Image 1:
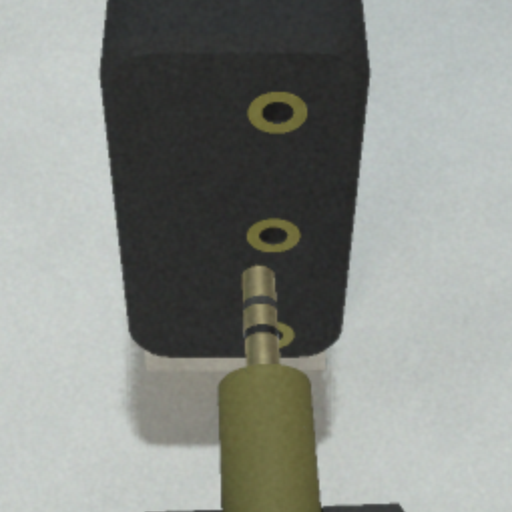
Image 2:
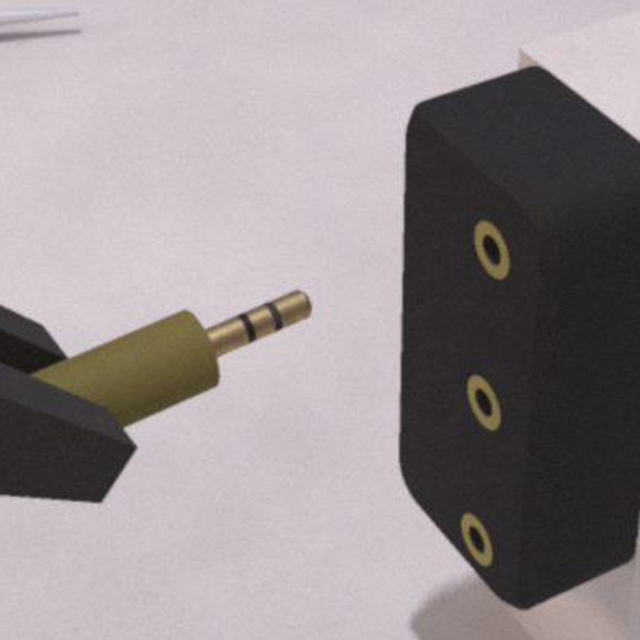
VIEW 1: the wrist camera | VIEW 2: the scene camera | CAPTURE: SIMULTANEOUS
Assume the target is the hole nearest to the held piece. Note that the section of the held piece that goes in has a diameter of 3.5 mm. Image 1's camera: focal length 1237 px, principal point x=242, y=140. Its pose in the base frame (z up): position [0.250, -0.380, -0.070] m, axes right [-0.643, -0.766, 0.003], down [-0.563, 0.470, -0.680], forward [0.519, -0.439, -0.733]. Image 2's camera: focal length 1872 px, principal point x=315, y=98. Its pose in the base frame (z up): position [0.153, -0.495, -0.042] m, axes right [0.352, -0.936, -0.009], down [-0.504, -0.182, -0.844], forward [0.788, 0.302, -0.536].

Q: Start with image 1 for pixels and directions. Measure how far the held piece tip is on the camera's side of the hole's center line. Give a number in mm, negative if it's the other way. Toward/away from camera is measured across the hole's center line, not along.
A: 0

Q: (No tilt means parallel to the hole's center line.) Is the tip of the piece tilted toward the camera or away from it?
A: toward

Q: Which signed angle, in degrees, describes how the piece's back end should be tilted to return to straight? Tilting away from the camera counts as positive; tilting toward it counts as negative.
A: -3°

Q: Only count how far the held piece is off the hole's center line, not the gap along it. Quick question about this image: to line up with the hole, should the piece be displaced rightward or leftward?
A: It should be displaced rightward.

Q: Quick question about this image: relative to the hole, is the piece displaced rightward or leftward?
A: It's displaced leftward.

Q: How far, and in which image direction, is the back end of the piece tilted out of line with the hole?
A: 2° to the right

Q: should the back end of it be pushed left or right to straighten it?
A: left
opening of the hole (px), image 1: x=277, y=112
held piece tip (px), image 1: x=257, y=271
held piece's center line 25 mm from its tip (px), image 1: x=270, y=490
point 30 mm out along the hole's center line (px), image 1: x=284, y=318
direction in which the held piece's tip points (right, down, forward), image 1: [-0.04, -0.76, 0.64]
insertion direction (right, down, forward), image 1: [-0.01, -0.73, 0.68]
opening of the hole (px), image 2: x=491, y=250
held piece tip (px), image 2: x=306, y=302
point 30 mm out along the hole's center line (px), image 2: x=269, y=331
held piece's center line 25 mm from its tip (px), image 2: x=110, y=387
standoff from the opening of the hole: 24 mm
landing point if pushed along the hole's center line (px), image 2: x=479, y=239
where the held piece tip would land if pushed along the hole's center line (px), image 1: x=255, y=113
